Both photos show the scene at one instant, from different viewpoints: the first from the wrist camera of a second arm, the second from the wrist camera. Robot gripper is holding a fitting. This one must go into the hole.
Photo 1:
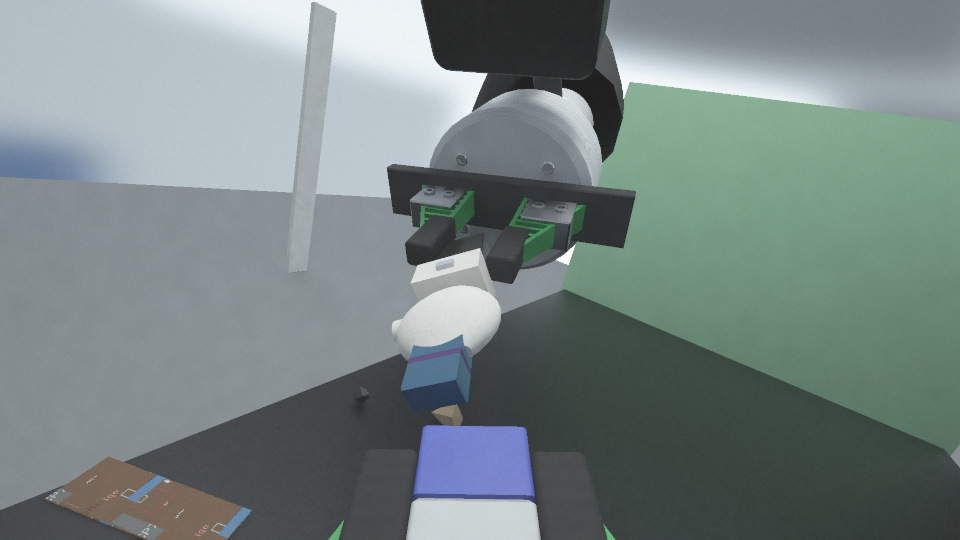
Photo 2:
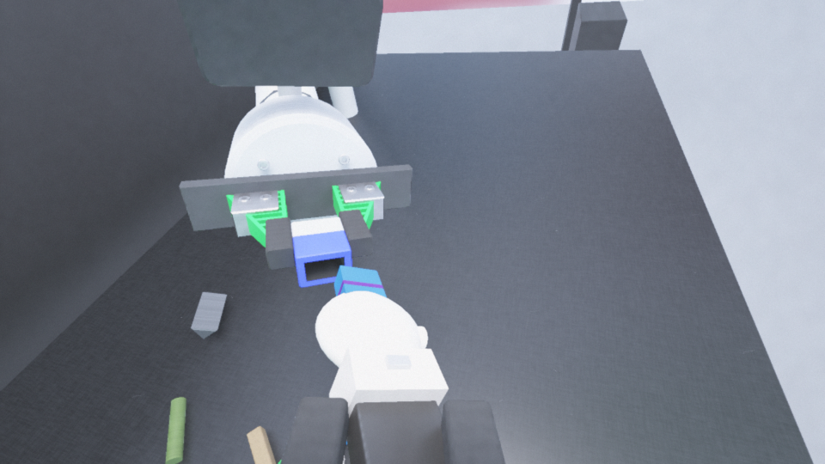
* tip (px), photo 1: [434, 396]
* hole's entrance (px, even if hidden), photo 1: [474, 449]
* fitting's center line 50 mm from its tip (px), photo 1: [457, 274]
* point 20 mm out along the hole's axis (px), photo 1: [475, 375]
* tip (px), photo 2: [355, 276]
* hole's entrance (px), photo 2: [325, 269]
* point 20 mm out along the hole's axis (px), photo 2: [334, 309]
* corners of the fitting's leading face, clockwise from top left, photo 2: [340, 265], [375, 270], [369, 286], [334, 282]
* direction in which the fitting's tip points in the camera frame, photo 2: [-0.28, -0.50, 0.82]
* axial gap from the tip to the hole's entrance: 10.1 mm
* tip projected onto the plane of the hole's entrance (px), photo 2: [349, 258]
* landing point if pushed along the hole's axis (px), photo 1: [428, 437]
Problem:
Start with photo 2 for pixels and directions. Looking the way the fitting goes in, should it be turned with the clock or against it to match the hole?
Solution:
Against it
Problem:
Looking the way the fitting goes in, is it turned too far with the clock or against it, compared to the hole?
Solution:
With it
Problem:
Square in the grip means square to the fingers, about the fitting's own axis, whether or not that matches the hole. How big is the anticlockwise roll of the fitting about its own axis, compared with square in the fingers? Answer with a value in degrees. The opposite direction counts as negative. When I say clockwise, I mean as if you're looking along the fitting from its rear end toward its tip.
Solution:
-19
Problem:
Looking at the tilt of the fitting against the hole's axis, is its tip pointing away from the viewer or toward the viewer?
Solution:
away
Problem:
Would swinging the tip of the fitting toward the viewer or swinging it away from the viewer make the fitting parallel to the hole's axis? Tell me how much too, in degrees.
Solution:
toward, 3 deg
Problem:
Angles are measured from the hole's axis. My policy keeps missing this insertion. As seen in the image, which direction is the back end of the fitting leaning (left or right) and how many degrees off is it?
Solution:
Left, 2 degrees
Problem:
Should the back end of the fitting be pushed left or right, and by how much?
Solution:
Right, 2°
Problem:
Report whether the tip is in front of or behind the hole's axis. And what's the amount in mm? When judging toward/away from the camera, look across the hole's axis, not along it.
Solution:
in front, 1.7 mm
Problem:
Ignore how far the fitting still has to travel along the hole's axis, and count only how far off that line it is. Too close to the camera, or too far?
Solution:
Too close.
